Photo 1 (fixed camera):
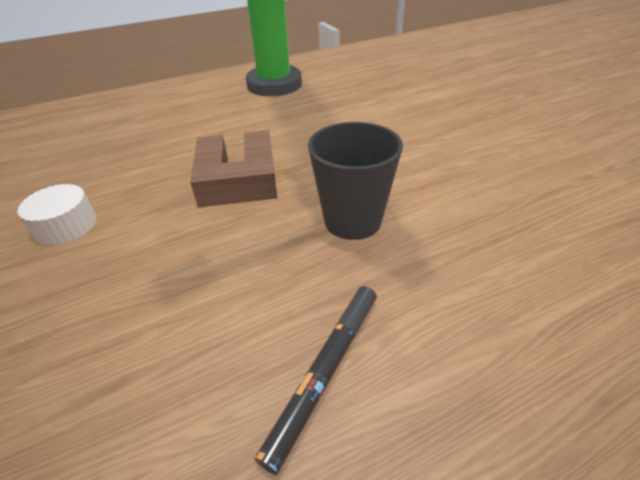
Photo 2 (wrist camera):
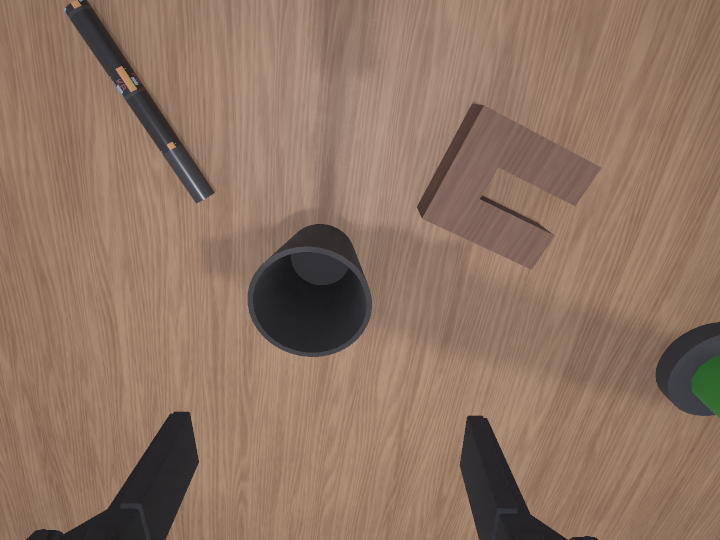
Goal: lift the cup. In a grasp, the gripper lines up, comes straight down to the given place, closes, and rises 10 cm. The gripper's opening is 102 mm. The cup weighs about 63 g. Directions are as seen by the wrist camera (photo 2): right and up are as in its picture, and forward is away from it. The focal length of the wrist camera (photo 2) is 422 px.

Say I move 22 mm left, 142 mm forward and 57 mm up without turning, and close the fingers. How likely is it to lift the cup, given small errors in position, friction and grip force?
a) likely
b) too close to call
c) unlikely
a

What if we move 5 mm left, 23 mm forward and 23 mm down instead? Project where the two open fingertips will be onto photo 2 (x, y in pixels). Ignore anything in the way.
(205, 468) and (439, 471)

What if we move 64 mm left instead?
(28, 437) and (296, 441)

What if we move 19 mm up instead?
(196, 387) and (463, 391)

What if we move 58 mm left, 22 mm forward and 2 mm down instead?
(82, 421) and (317, 424)
